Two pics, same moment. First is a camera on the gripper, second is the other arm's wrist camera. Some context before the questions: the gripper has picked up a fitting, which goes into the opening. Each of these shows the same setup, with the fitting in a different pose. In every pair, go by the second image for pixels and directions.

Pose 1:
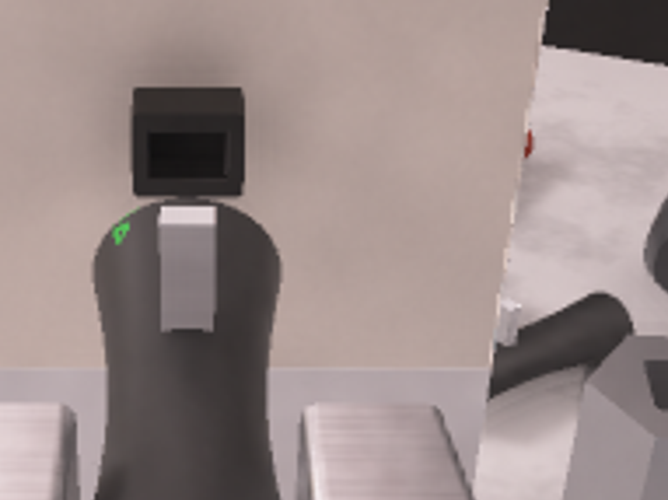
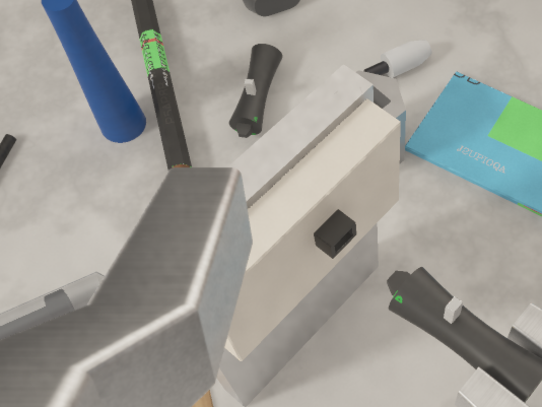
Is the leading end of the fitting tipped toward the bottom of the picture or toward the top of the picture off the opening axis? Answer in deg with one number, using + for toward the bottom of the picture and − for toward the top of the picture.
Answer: 0
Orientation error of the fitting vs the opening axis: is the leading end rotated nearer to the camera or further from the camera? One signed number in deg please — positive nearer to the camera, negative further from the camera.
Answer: 0
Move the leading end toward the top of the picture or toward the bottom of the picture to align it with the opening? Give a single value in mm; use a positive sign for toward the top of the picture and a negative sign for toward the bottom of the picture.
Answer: 0
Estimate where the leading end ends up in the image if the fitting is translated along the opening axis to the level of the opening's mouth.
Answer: [343, 240]

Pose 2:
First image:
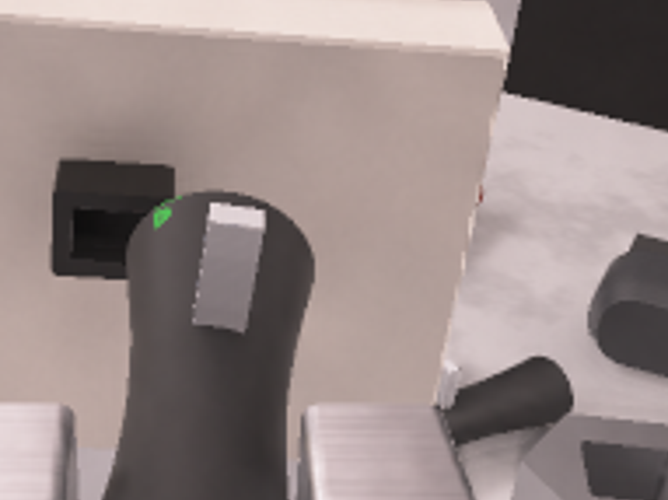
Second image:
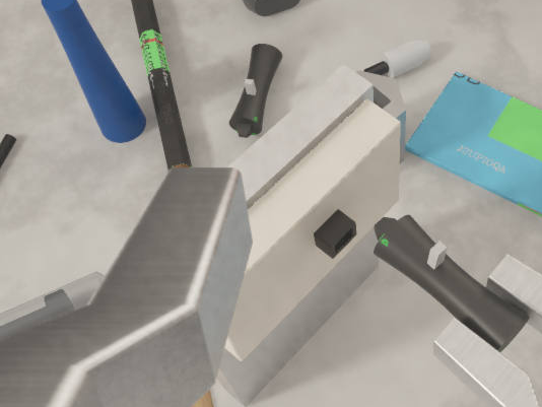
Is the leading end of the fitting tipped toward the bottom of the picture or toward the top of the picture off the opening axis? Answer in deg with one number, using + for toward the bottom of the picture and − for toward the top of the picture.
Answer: -4
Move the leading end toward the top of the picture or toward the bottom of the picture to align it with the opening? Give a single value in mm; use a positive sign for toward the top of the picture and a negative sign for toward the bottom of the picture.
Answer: -9
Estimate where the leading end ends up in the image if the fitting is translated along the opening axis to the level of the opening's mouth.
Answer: [365, 212]

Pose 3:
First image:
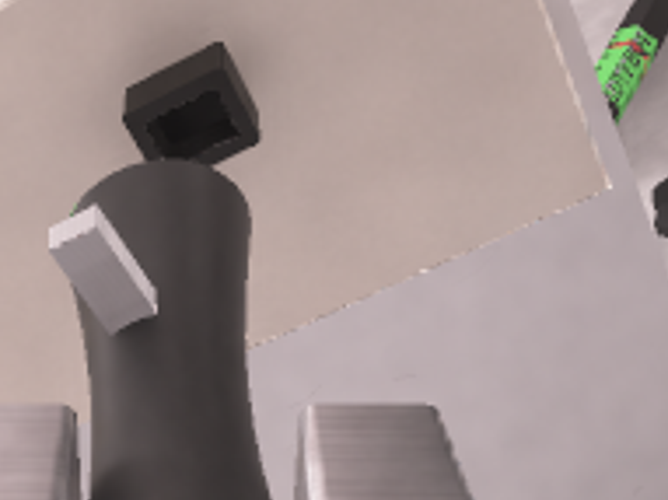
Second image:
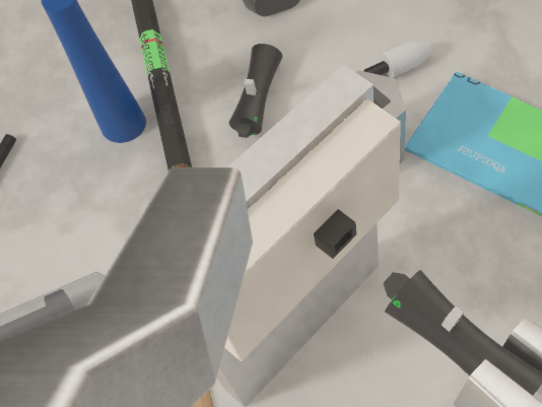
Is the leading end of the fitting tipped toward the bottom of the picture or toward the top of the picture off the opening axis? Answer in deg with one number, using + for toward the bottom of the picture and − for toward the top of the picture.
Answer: -3
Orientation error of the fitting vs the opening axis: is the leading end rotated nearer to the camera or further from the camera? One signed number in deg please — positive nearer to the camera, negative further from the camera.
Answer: 7
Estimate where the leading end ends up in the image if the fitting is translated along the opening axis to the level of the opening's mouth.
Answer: [338, 240]

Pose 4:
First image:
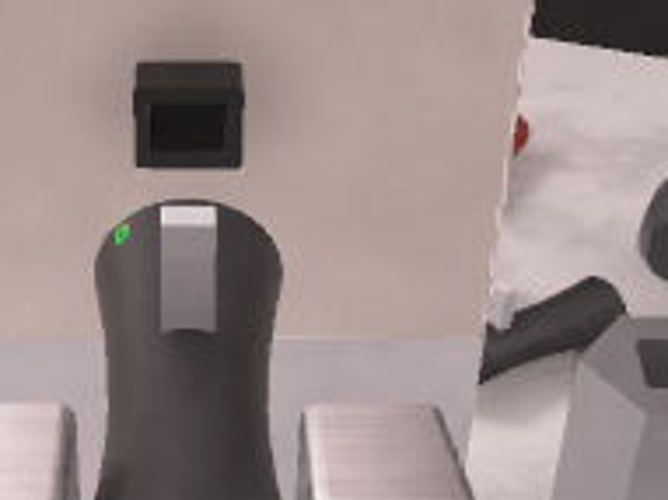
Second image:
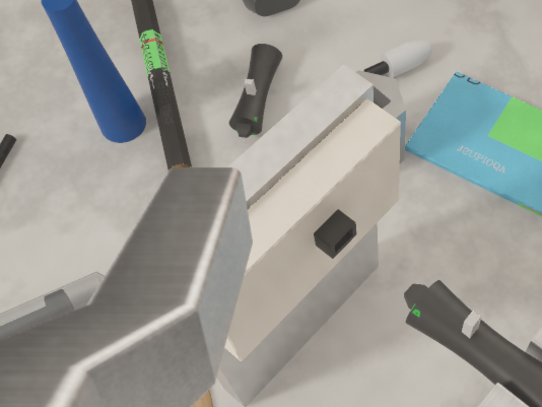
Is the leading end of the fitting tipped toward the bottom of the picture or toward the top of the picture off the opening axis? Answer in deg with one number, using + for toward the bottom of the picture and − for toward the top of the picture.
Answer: 0
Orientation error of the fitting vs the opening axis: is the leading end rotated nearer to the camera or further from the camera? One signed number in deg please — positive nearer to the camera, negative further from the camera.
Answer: 0
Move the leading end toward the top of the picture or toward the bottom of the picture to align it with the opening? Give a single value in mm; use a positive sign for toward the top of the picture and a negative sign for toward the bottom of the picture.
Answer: 0
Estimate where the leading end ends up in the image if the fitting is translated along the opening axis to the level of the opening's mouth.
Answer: [344, 240]
